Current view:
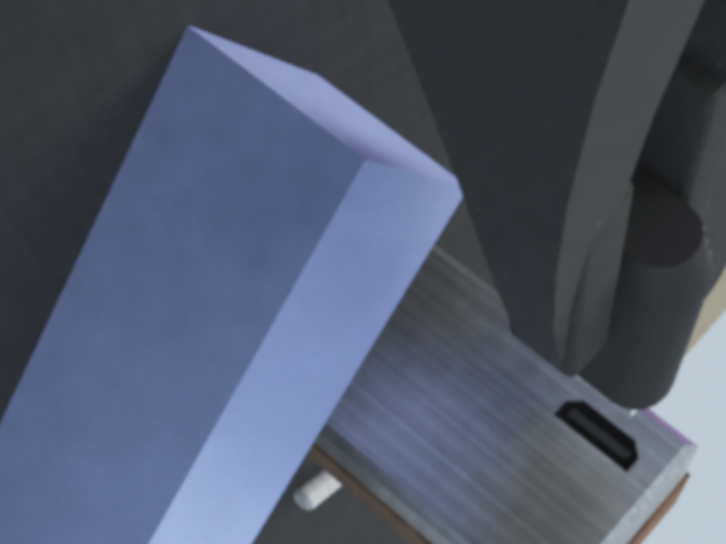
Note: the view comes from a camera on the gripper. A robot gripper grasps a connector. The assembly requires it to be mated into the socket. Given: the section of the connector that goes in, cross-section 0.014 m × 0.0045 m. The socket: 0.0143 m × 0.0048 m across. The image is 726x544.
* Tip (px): (600, 377)
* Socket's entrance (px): (599, 432)
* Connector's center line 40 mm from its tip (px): (626, 231)
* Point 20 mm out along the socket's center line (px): (609, 382)
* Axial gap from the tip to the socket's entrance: 12.5 mm
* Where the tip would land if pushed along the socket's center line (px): (594, 408)
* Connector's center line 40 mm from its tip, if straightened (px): (626, 231)

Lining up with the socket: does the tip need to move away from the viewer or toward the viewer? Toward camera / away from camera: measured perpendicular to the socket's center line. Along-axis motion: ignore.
Toward

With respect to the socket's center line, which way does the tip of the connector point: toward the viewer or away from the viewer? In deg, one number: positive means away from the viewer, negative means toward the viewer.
0

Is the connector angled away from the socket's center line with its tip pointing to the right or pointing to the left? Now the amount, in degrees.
0°
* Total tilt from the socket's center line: 0°
